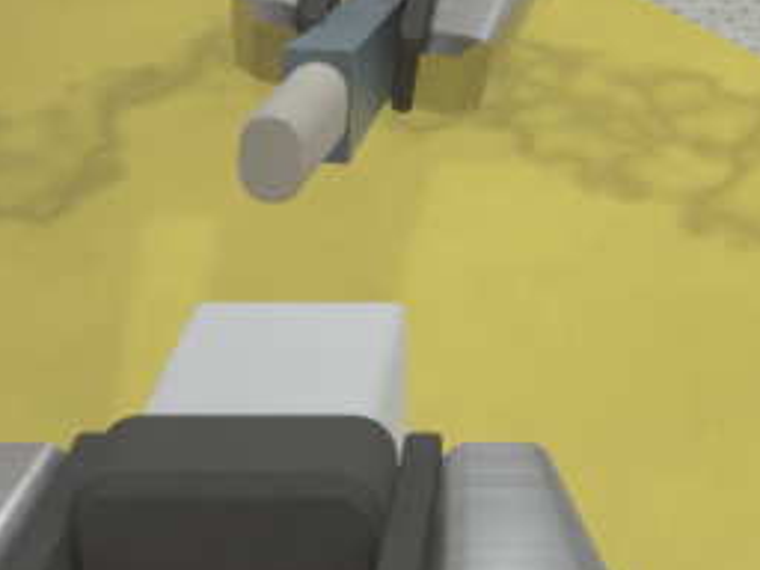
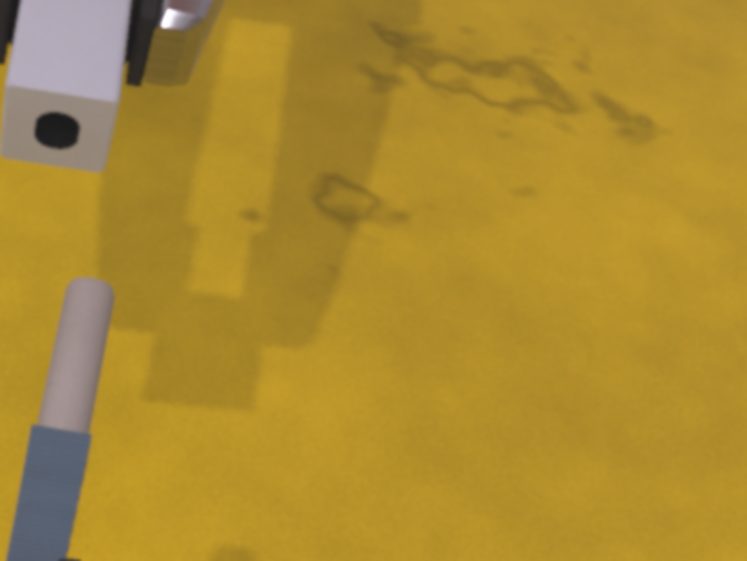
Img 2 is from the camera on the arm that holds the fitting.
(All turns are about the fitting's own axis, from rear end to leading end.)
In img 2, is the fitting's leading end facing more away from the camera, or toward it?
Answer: Away
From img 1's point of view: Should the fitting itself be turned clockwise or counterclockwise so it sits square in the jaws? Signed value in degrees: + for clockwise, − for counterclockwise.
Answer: 8.5
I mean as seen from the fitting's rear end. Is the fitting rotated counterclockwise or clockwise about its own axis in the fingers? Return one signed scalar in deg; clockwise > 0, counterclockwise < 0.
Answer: 8.5
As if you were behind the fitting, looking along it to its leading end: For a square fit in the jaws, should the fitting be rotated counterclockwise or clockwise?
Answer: Counterclockwise
